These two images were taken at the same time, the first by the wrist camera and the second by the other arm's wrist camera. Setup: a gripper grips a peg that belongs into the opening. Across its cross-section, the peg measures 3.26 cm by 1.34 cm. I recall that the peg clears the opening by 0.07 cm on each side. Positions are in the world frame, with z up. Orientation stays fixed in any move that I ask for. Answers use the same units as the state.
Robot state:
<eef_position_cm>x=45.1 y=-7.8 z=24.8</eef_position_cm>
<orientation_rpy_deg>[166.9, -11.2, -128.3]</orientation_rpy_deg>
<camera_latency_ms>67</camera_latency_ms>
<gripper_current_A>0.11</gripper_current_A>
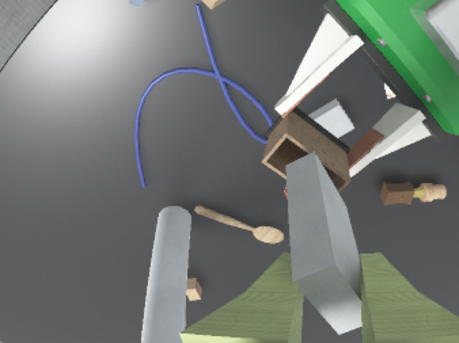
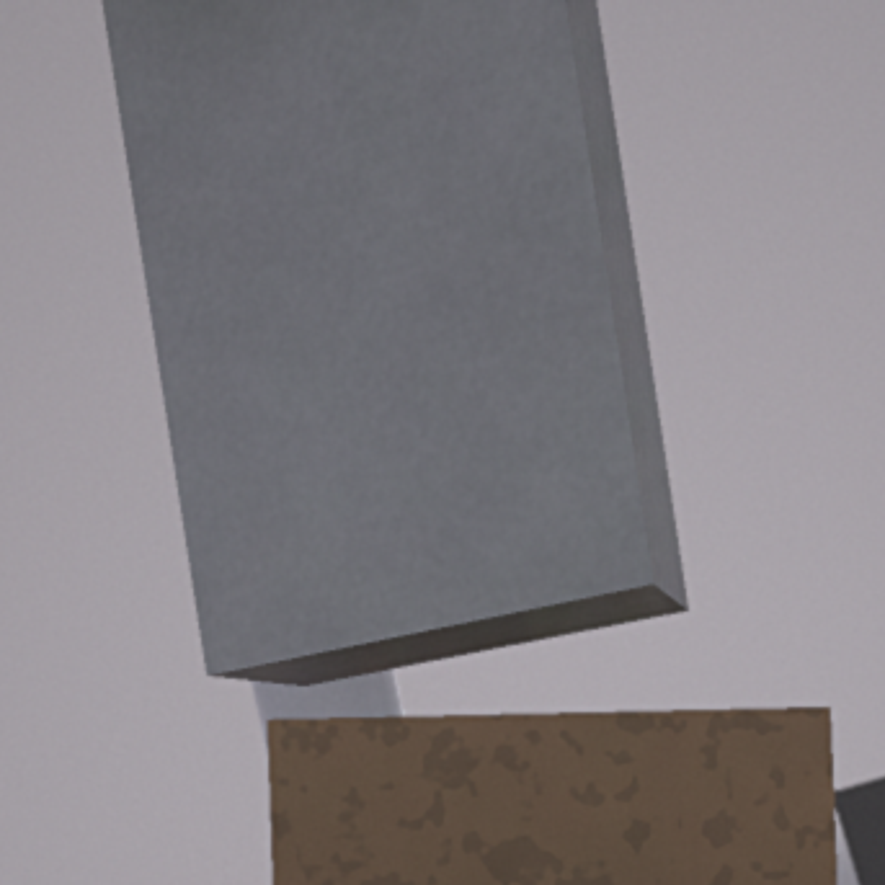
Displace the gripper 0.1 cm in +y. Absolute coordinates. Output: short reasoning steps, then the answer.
Now at x=45.1 y=-7.8 z=24.8
Move by x=0.0 y=0.1 z=0.0
x: 45.1 + 0.0 = 45.1
y: -7.8 + 0.1 = -7.7
z: 24.8 + 0.0 = 24.8
=> x=45.1 y=-7.7 z=24.8
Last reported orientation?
[166.9, -11.2, -128.3]
